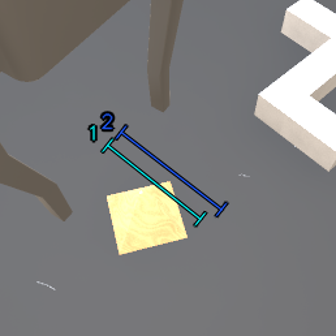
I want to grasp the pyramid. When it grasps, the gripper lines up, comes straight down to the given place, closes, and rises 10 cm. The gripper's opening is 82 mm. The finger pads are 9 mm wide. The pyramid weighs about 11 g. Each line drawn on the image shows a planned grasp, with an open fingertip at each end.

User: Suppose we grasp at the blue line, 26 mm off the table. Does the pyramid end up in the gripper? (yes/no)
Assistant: no
